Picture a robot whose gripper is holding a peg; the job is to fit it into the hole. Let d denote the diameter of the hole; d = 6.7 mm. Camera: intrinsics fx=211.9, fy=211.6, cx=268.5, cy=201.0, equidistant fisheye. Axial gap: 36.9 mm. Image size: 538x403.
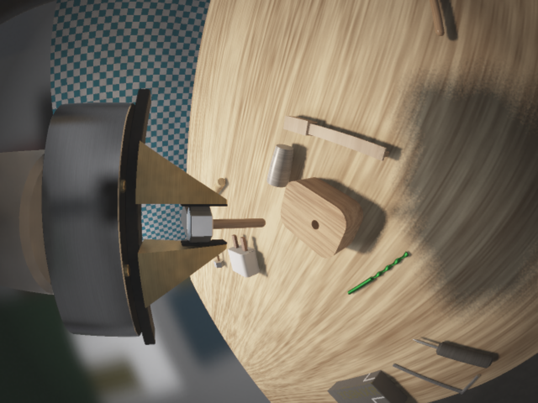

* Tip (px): x=265, y=222
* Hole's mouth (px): x=315, y=224
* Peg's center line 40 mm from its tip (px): x=190, y=224
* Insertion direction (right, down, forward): [0.78, -0.20, 0.59]
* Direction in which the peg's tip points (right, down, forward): [0.88, 0.01, 0.47]
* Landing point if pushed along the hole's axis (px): x=310, y=207
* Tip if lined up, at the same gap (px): x=271, y=243

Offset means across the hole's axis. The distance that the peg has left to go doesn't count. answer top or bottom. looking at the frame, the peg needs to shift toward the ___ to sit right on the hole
bottom

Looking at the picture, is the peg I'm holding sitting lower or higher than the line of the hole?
higher

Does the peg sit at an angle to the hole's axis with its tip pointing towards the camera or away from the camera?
Towards

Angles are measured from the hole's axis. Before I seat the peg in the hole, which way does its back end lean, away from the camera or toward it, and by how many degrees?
Away from the camera, by 5 degrees.

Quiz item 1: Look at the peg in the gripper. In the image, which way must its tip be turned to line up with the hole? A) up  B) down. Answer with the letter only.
A

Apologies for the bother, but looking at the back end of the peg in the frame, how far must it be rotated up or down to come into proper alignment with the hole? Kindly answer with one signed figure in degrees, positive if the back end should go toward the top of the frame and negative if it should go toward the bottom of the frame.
-15°
